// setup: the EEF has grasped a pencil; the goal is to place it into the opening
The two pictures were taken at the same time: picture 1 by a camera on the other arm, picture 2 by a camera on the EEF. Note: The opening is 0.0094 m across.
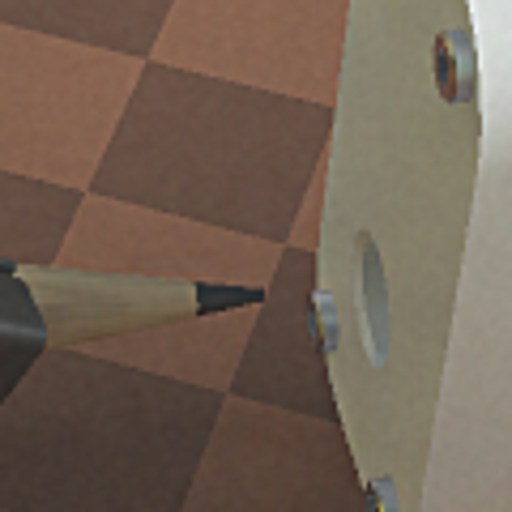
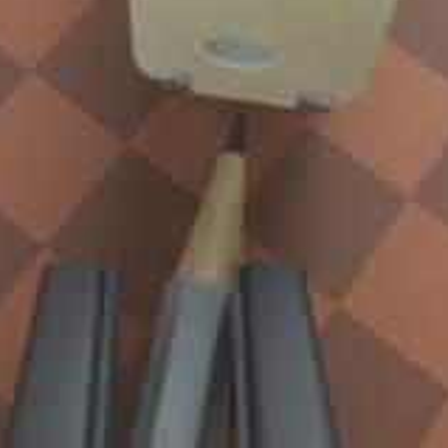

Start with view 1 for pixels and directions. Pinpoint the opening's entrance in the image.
(370, 298)
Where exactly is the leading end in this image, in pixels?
(264, 295)
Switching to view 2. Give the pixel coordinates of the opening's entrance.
(238, 54)
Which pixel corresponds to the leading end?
(241, 114)
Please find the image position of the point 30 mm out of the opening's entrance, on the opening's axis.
(204, 295)
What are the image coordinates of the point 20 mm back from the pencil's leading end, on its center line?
(207, 279)
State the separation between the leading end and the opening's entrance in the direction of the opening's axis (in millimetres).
9
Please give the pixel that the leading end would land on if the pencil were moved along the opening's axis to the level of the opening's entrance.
(250, 47)
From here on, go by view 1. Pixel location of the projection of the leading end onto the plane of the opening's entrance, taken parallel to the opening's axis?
(379, 283)
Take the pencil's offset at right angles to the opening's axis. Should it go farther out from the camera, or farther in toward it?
Farther out from the camera, 3 mm.
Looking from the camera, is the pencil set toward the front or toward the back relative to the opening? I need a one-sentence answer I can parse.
It is set toward the front.
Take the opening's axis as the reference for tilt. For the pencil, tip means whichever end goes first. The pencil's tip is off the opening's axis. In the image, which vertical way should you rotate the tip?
Up
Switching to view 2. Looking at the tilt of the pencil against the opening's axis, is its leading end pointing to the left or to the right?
right
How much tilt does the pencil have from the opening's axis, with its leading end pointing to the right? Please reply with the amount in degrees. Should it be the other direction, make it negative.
+4
